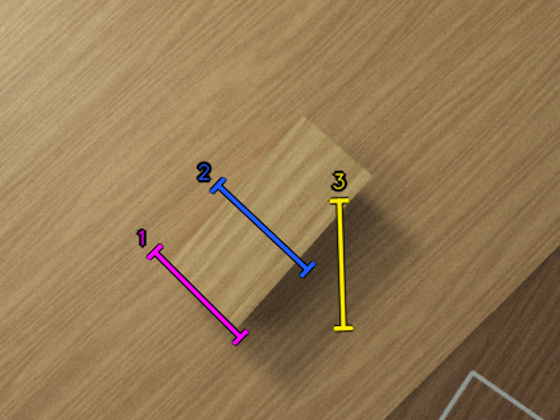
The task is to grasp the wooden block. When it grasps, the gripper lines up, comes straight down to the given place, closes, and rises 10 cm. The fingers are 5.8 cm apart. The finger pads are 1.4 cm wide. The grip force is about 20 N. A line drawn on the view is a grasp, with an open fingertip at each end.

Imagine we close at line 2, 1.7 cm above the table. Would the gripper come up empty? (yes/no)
no
